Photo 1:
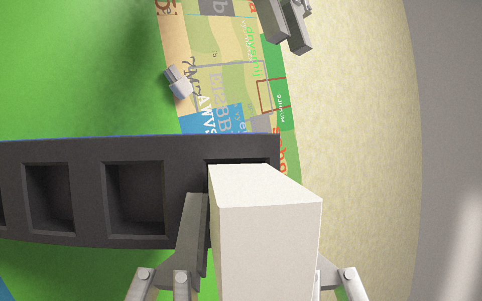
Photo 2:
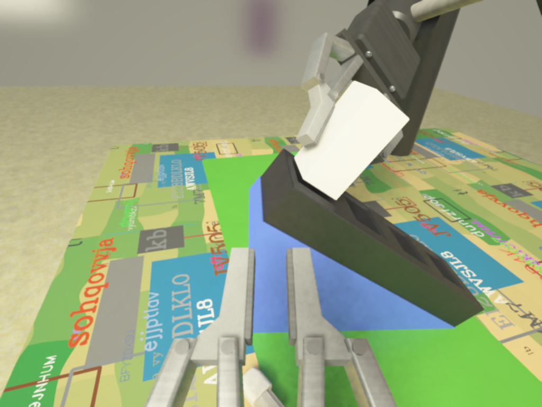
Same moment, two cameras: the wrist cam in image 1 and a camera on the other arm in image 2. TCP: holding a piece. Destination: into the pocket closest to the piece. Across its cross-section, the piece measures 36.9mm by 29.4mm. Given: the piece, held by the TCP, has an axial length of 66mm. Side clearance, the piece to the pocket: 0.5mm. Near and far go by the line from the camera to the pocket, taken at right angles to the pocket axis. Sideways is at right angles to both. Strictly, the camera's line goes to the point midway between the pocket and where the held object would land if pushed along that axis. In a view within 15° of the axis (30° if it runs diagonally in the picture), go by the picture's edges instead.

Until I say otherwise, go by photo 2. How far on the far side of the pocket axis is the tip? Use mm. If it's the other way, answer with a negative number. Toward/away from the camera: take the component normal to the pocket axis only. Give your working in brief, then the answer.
Photo 2: tip at [313, 178], pocket at [312, 179]
Photo 1: tip at [237, 199], pocket at [237, 198]
Let g be the gap along the axis, d the offset away from photo 2's camera, and s the offset to the right in photo 2
s ≈ 0.0 mm
In photo 2 it looks 1.3 mm out along the axis: 0.96 g + 0.26 d = 1.3
In photo 1 it looks 0.0 mm across the axis (right is positive): -0.81 d - 0.59 s = 0.0
Solving: g = 1.4 mm, d = 0.0 mm
So: 0.0
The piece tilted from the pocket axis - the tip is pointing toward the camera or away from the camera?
Toward
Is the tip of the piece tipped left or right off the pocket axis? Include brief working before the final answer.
Tip at [313, 178]
50 mm back along its center line: [362, 120]
If it were straight, that would be at [364, 122]
The difference has a component of 2.9 px left
At about 1.54 px/mm, that's 2.9 / 1.54 = 1.9 mm
Its back end leans asin(1.9 / 50) = 2° that way, so its tip points right
So: Right
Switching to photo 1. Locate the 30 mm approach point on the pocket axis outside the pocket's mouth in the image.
[246, 215]
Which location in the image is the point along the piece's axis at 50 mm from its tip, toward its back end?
[258, 240]
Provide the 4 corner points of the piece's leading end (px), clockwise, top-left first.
[209, 165], [265, 164], [263, 229], [210, 232]
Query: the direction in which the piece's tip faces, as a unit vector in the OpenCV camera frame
[-0.17, -0.11, 0.98]
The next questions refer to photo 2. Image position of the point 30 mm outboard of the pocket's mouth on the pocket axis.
[341, 147]
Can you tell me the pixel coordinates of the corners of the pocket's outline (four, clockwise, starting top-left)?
[292, 157], [322, 177], [334, 204], [300, 181]
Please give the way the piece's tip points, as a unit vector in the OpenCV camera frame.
[-0.58, 0.73, 0.37]
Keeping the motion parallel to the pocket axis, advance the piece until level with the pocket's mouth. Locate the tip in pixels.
[312, 179]
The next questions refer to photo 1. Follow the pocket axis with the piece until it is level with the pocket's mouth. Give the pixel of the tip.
[237, 198]
